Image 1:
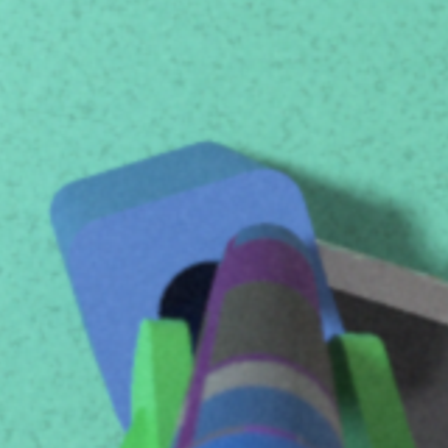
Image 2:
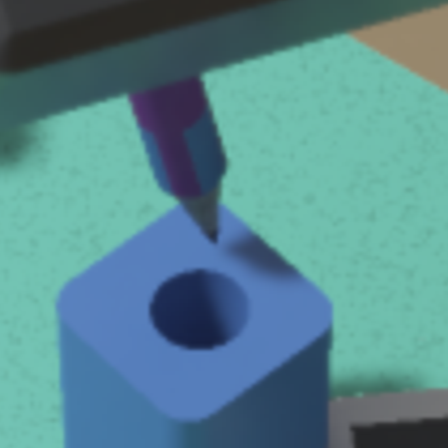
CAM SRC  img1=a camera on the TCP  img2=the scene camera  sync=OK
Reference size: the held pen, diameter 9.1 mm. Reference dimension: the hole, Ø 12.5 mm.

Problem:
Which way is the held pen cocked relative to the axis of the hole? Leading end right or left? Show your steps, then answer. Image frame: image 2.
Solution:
Leading end at [214, 241]
20 mm back along its center line: [183, 146]
If it were straight, that would be at [214, 136]
The difference has a component of 30.8 px left
At about 8.31 px/mm, that's 30.8 / 8.31 = 3.7 mm
Its tail end leans asin(3.7 / 20) = 11° that way, so its leading end points right
So: right
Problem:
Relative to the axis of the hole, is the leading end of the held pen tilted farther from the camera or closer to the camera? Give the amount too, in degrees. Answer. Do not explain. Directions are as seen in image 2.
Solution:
farther, 3 degrees
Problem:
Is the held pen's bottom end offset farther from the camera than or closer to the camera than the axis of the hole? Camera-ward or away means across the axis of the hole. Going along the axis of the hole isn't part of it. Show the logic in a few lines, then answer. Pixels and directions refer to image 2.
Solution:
Image 2: leading end at [214, 241], hole at [199, 309]
Image 1: leading end at [266, 248], hole at [213, 314]
Let g be the gap along the axis, d the offset away from image 2's camera, and s the offset to the right in image 2
s ≈ 1.9 mm
In image 2 it looks 8.4 mm out along the axis: 0.61 g + 0.79 d = 8.4
In image 1 it looks 9.2 mm across the axis (right is positive): 0.89 d + 0.45 s = 9.2
Solving: g = 1.6 mm, d = 9.4 mm
So: farther
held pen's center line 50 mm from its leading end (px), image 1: [263, 326]
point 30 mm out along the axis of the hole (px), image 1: [264, 375]
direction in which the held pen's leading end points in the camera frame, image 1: [0.22, -0.08, 0.97]
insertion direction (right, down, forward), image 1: [0.02, -0.10, 0.99]
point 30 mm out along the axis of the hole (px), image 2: [199, 152]
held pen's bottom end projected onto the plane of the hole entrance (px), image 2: [214, 249]
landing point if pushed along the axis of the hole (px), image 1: [263, 246]
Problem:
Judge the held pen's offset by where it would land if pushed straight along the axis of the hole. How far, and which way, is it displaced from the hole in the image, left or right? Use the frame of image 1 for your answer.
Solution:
5.4 mm right
